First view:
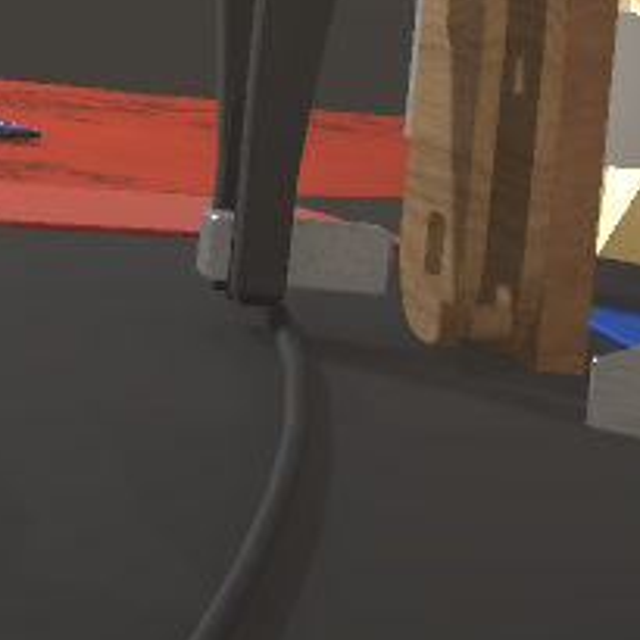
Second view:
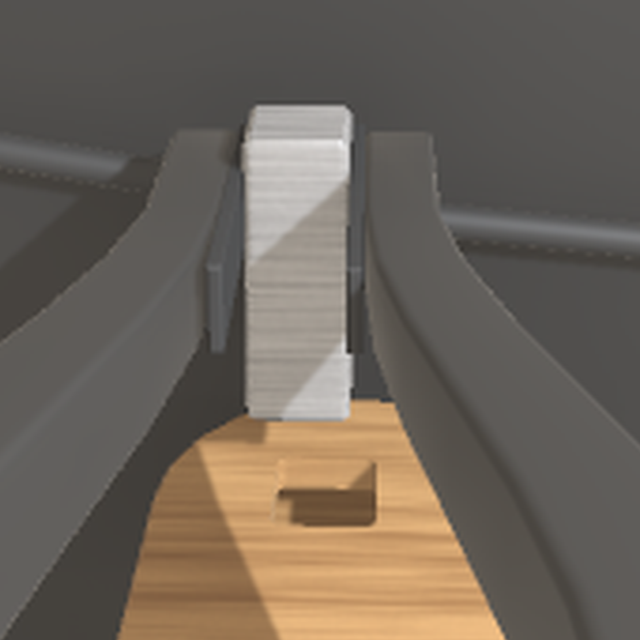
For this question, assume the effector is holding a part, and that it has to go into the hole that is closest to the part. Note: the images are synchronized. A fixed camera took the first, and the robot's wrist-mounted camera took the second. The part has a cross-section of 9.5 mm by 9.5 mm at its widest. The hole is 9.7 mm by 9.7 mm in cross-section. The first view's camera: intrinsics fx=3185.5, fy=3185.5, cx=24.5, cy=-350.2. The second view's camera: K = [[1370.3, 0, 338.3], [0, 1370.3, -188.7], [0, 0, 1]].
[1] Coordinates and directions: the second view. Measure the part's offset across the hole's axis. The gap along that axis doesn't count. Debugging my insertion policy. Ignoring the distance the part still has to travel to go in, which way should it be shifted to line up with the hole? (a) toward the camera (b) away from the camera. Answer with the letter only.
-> a
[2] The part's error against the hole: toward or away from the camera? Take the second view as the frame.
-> Away
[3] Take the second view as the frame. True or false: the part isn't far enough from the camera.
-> False
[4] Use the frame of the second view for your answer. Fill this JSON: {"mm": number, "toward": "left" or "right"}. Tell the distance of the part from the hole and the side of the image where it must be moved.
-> {"mm": 2.2, "toward": "right"}
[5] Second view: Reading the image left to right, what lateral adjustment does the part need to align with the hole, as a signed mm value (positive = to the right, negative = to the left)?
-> +2.2 mm
